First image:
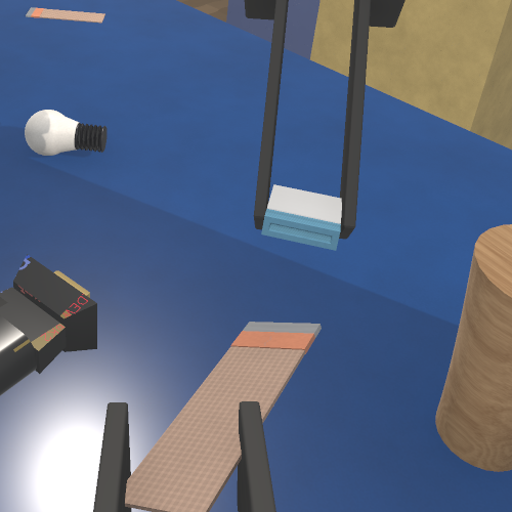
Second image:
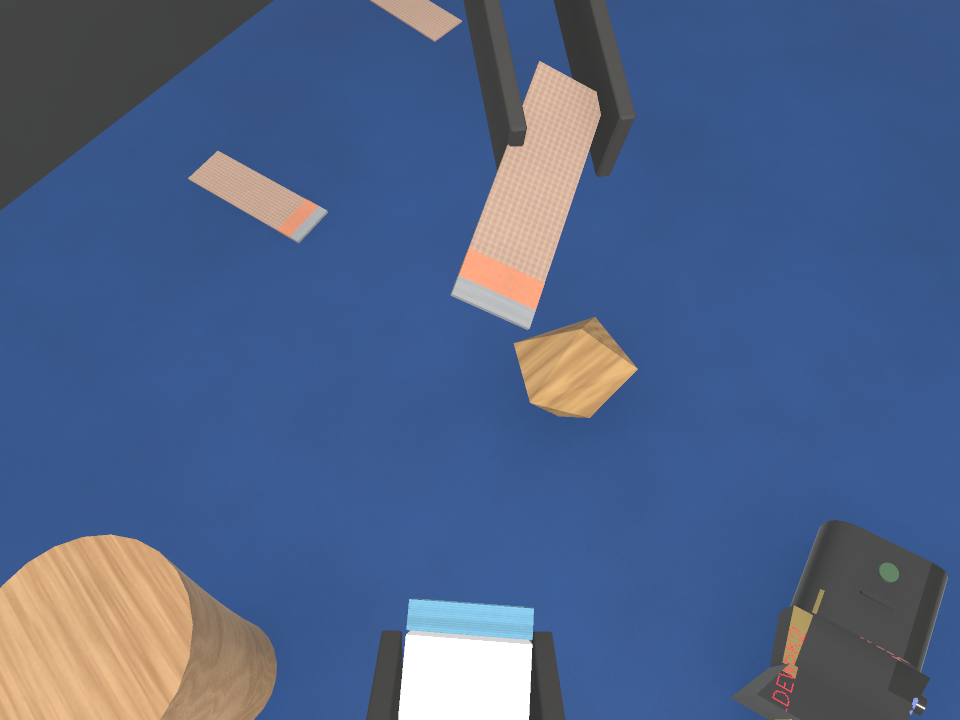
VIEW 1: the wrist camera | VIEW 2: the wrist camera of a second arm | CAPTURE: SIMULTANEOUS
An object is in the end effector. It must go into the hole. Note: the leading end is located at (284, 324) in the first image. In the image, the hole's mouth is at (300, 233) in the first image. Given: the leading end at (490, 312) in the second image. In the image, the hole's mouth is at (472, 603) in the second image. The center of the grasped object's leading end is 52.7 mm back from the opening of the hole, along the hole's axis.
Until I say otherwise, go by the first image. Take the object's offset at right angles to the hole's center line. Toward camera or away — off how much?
4.2 mm toward the camera.
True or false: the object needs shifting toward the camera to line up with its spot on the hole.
False
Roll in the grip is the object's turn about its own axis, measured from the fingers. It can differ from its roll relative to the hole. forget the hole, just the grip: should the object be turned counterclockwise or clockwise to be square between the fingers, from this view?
clockwise
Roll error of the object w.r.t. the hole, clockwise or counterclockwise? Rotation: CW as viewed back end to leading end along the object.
Counterclockwise
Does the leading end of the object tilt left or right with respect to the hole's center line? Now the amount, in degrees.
14.6° right
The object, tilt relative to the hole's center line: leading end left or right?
Right
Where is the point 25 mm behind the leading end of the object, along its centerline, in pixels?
(237, 392)
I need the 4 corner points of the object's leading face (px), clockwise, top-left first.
(249, 321), (320, 323), (321, 328), (250, 326)
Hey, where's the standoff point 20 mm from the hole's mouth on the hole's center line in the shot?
(294, 267)
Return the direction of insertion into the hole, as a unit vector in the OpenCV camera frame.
[0.24, -0.33, 0.91]
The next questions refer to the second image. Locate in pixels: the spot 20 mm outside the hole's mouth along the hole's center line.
(480, 487)
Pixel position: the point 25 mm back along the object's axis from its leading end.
(529, 201)
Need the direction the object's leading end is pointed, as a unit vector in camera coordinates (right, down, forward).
[-0.32, 0.90, -0.29]
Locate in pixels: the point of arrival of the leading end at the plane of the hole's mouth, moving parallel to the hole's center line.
(470, 603)
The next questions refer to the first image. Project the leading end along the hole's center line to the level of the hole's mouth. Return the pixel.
(303, 220)
